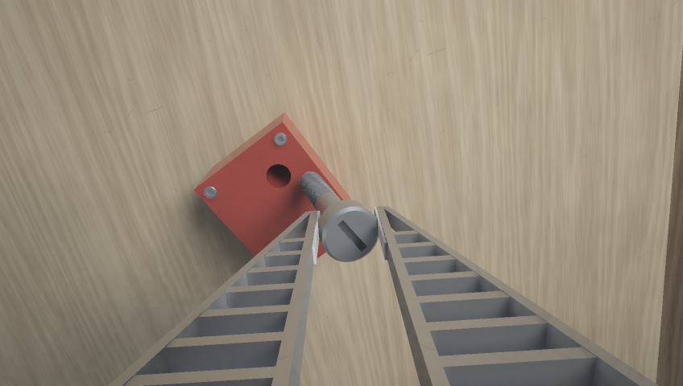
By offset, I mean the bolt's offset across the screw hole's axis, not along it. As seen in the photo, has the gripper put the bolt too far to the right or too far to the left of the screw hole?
It has put it too far to the right.

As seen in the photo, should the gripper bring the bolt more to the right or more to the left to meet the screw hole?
It should bring it more to the left.

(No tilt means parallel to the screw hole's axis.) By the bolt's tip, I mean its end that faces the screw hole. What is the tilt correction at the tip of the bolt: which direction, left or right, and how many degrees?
Right, 10°

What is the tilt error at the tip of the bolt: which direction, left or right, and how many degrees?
Left, 10°

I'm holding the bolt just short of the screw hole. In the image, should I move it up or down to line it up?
up

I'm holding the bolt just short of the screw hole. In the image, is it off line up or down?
down
